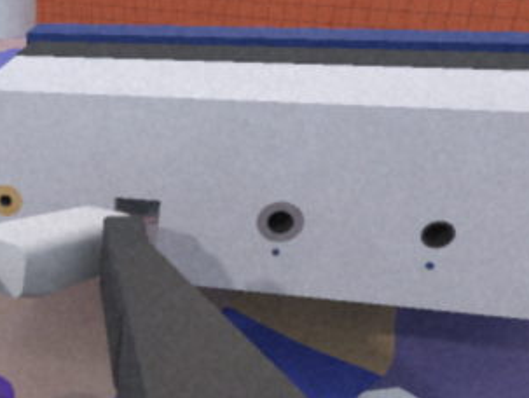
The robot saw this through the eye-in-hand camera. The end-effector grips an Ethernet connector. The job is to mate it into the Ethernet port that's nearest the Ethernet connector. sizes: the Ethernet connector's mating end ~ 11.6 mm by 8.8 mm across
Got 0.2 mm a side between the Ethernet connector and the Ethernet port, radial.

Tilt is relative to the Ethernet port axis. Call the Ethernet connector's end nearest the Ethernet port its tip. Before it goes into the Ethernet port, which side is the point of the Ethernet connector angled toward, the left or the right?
It's angled toward the right.

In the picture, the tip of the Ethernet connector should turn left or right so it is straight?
left

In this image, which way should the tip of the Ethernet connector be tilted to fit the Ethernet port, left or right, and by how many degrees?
Left, 26 degrees

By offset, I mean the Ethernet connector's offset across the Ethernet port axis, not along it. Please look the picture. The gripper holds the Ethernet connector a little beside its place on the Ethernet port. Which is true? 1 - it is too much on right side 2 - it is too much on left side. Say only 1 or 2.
1

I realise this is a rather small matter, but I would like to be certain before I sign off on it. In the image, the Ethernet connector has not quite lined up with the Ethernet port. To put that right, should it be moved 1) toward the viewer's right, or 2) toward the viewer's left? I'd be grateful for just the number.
2

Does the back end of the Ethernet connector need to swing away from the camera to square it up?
Yes

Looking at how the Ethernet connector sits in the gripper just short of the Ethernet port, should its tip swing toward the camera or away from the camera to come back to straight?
Its tip should swing 12° toward the camera.
